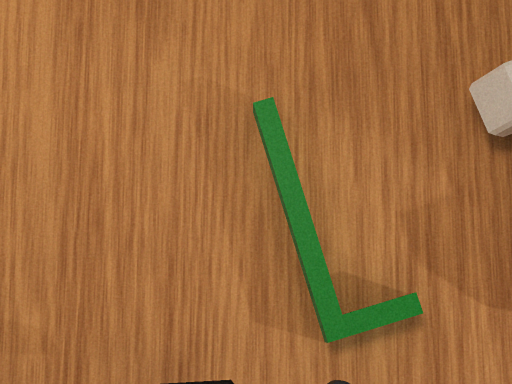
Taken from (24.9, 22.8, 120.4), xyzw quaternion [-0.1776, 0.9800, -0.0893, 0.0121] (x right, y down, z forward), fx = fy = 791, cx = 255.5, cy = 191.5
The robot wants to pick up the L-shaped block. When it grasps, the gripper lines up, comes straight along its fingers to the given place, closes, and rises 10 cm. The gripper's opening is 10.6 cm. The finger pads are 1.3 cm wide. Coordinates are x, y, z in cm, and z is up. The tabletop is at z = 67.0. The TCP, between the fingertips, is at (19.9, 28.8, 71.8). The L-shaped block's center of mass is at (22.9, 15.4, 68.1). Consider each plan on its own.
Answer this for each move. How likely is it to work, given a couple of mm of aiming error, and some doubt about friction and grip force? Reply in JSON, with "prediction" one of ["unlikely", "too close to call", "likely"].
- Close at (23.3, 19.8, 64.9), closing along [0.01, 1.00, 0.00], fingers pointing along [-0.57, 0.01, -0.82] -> {"prediction": "unlikely"}
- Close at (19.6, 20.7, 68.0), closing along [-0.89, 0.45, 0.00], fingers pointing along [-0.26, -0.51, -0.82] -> {"prediction": "unlikely"}
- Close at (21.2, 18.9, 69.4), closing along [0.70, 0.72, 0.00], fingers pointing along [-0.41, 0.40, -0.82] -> {"prediction": "too close to call"}
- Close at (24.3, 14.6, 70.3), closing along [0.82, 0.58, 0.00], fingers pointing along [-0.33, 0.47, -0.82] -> {"prediction": "unlikely"}
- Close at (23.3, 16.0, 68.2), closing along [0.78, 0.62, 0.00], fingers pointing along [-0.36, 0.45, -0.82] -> {"prediction": "likely"}
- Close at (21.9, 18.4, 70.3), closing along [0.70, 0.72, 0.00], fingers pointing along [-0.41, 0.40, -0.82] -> {"prediction": "unlikely"}
